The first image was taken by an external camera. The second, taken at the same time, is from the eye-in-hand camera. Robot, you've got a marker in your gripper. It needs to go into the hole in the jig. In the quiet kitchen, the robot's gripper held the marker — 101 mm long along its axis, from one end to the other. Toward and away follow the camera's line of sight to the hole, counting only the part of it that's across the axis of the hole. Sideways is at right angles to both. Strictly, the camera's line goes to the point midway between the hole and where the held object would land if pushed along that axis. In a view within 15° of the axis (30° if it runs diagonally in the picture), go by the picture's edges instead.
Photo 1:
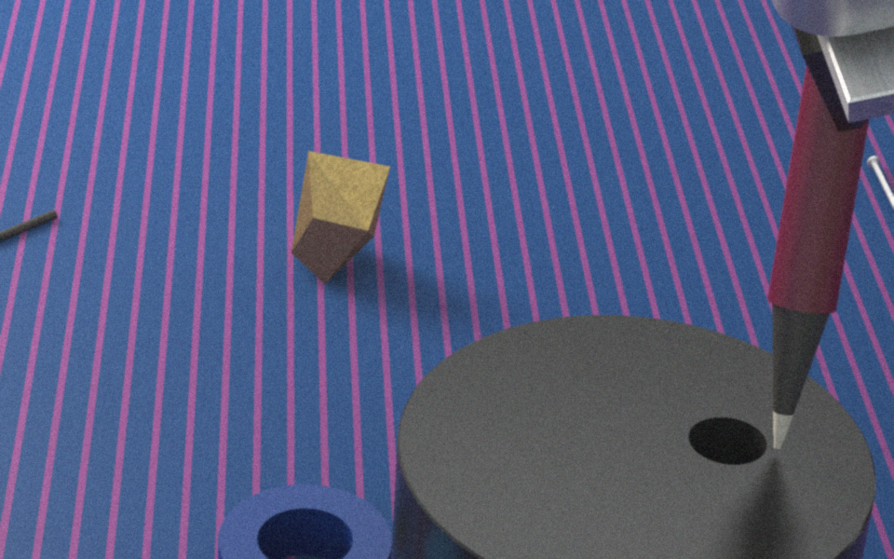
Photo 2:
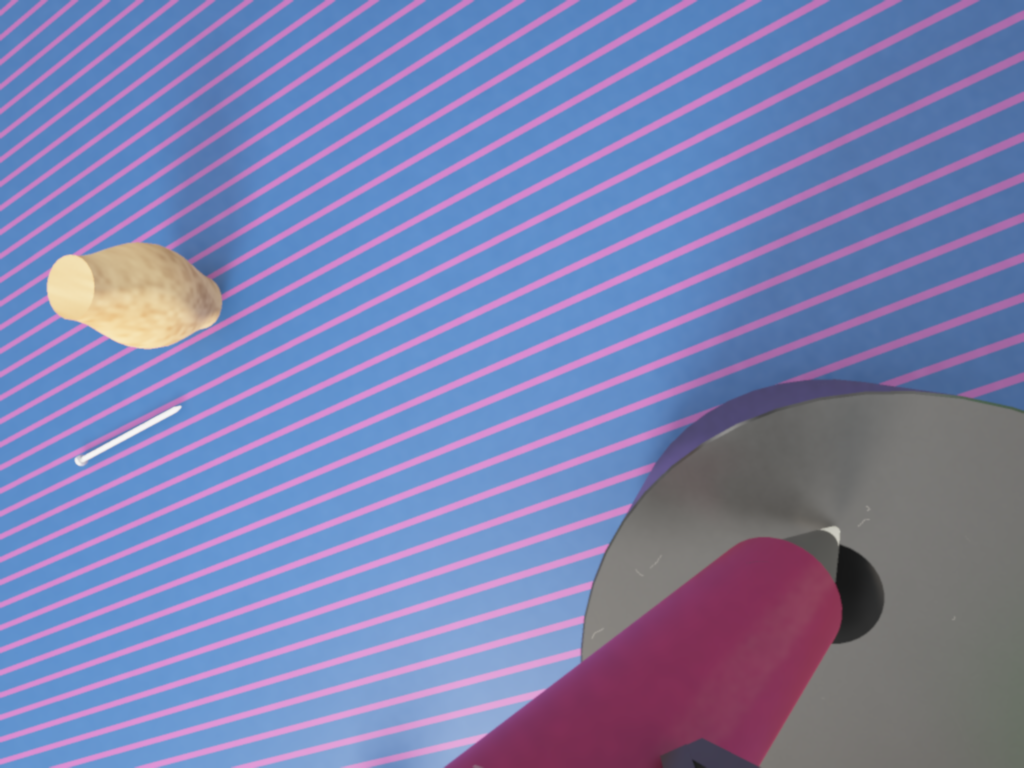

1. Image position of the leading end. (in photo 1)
(777, 447)
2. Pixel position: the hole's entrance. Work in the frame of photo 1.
(727, 440)
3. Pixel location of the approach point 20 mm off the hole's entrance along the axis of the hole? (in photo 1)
(739, 366)
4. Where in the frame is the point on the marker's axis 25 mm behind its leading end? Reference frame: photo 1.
(796, 336)
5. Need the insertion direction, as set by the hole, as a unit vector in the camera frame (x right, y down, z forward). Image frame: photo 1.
[-0.05, 0.84, 0.54]
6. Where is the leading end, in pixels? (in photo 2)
(834, 530)
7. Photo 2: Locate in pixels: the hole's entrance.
(825, 592)
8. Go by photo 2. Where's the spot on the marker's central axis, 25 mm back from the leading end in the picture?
(791, 579)
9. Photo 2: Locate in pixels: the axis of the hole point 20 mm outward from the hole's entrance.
(851, 645)
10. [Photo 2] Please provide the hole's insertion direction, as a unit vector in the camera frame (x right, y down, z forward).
[0.31, -0.03, 0.95]
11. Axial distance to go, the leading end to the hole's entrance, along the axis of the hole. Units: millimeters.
1.9 mm
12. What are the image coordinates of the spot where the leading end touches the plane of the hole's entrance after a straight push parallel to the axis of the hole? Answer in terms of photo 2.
(832, 527)
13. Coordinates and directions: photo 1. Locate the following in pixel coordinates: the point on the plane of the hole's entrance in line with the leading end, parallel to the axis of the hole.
(776, 454)
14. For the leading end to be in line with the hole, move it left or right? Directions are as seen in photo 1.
left
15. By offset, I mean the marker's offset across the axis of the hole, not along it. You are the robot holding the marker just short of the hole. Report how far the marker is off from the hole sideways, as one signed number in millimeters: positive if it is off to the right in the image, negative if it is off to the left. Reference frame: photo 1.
+10.8 mm
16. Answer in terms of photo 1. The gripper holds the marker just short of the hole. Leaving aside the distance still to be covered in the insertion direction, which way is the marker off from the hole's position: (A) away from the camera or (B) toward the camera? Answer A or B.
B
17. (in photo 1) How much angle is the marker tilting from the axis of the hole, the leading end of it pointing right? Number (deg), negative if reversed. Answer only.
0
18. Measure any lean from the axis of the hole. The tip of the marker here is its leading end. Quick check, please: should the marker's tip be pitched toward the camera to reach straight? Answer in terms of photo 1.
No
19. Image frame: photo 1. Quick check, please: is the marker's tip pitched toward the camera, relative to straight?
Yes
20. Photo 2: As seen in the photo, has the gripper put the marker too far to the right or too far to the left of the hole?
It has put it too far to the right.
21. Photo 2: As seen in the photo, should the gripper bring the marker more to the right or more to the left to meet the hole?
It should bring it more to the left.
